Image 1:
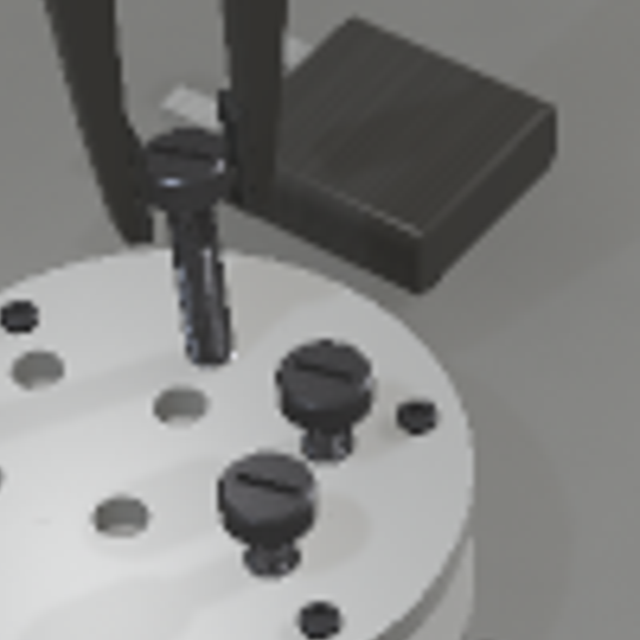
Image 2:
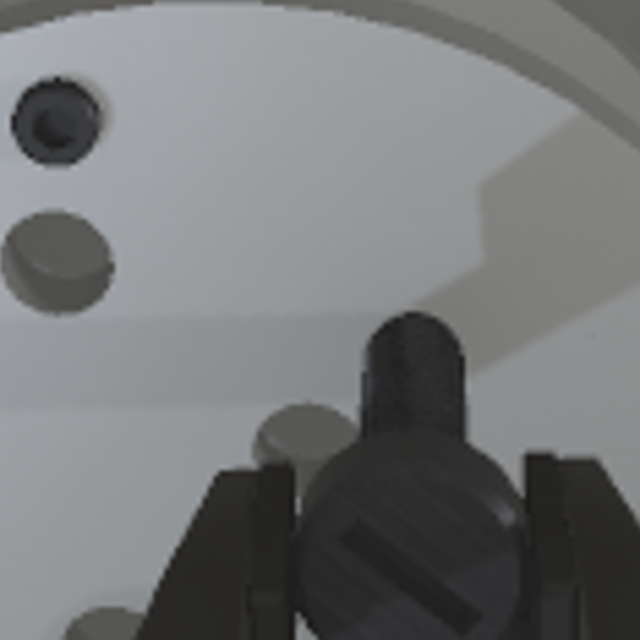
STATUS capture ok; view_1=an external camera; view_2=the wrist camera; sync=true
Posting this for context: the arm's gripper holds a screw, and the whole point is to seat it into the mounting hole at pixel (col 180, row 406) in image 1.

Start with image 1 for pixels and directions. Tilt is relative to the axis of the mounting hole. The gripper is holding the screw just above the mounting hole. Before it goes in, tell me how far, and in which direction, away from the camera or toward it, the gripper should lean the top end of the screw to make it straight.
7 degrees, toward the camera
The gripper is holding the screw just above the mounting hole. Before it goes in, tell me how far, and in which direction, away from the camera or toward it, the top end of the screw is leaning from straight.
7 degrees, away from the camera
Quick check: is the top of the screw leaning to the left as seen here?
Yes.
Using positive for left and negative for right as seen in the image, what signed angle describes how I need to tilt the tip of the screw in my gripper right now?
3°
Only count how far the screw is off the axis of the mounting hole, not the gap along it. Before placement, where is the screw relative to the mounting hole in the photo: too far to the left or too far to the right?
It's too far to the right.
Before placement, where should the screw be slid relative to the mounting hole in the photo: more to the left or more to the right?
It should be slid more to the left.
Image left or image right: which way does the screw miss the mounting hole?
Image right
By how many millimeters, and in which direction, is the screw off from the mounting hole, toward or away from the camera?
10.7 mm away from the camera
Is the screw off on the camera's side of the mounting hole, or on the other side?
the other side
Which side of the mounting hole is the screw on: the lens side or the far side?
the far side
